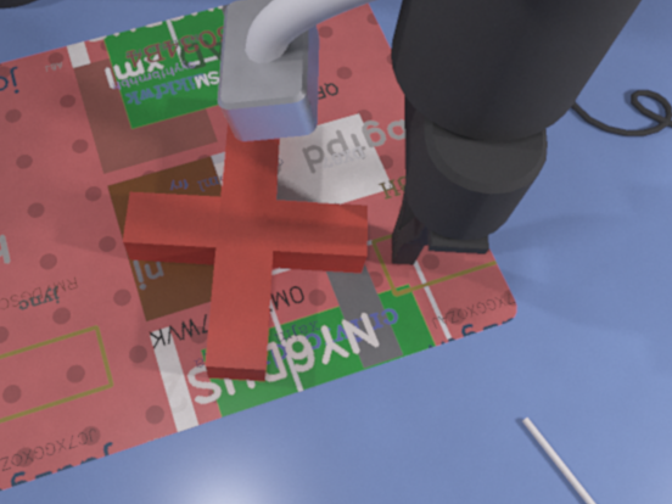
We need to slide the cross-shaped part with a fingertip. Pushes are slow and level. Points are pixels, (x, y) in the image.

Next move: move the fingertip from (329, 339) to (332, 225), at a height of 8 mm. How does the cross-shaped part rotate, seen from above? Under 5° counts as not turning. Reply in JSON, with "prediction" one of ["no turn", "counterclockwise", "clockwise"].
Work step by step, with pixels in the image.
In the image, it goes mostly up.
The center of mass is at (246, 233).
The push's line passes right of the center of mass.
Pushing up, right of the center of mass, turns it counterclockwise.
Answer: {"prediction": "counterclockwise"}
